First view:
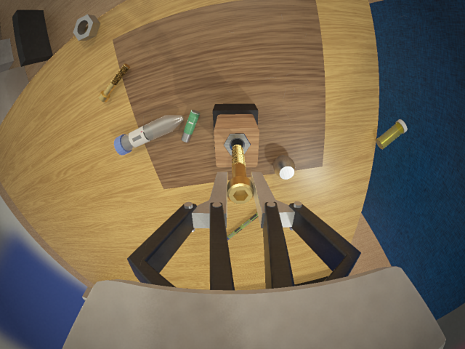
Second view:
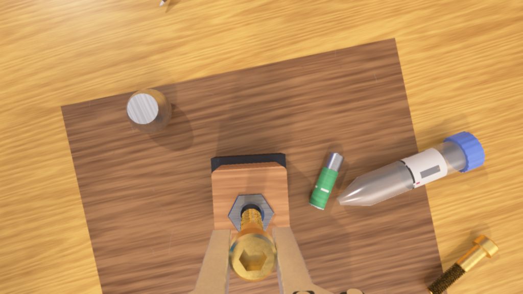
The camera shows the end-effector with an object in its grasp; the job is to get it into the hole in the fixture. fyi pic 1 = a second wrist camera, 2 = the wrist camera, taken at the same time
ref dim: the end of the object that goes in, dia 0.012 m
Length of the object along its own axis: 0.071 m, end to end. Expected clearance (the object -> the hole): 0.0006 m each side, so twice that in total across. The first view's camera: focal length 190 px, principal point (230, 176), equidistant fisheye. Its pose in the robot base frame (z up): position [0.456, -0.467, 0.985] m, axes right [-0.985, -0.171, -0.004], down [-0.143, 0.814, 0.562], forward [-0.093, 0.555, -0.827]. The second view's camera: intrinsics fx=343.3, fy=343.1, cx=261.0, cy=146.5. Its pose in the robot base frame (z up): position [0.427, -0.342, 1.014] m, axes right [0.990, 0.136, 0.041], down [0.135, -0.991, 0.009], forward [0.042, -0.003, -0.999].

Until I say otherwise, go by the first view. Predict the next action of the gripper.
It's lined up and straight, so push it straight in.
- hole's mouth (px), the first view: (237, 145)
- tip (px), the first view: (237, 149)
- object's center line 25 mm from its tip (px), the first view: (238, 162)
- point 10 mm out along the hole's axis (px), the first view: (237, 149)
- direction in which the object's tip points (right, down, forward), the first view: [0.00, -0.56, 0.83]
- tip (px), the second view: (251, 218)
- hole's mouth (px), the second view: (251, 214)
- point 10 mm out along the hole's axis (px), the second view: (251, 218)
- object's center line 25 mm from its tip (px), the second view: (251, 228)
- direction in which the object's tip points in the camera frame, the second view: [-0.04, -0.01, 1.00]
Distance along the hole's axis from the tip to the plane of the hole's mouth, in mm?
Unclear from this far: roughly 6 to 27 mm. A closer look would settle it.
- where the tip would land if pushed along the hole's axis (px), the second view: (251, 214)
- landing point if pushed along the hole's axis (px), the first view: (237, 145)
